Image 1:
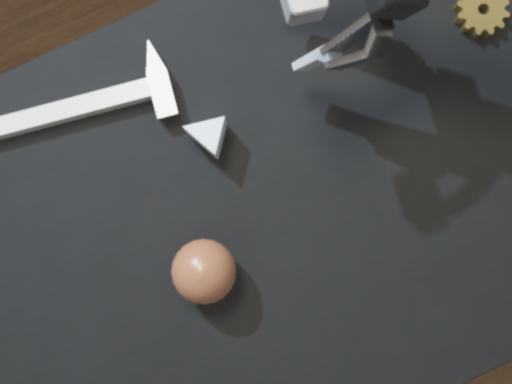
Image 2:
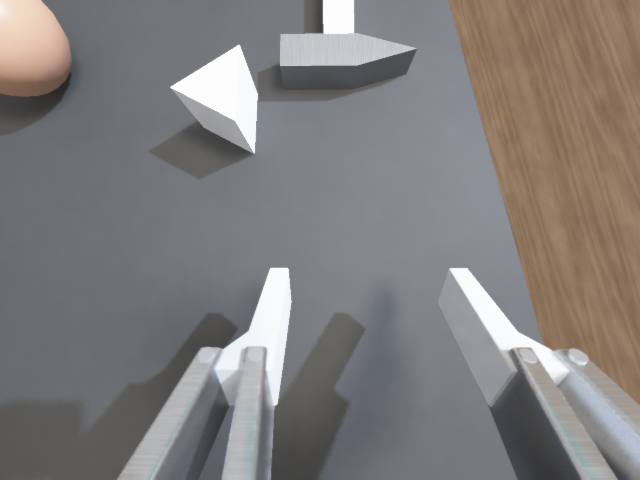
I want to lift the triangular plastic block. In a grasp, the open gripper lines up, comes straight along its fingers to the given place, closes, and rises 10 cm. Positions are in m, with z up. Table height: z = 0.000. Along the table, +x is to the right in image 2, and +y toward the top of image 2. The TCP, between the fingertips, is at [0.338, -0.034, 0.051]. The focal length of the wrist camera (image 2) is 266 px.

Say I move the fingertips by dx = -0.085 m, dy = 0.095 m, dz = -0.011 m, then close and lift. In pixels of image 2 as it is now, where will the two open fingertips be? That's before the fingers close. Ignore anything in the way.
[141, 111] and [271, 111]

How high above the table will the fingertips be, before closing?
0.040 m

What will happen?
It slips out of the fingers as they lift.

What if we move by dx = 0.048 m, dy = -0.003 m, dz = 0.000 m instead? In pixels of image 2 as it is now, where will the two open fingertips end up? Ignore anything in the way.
[391, 292] and [546, 293]

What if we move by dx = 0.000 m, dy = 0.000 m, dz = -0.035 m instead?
[296, 282] and [416, 282]

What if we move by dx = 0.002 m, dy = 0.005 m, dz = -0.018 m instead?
[297, 275] and [430, 275]

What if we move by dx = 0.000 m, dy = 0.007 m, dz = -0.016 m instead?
[293, 271] and [428, 271]
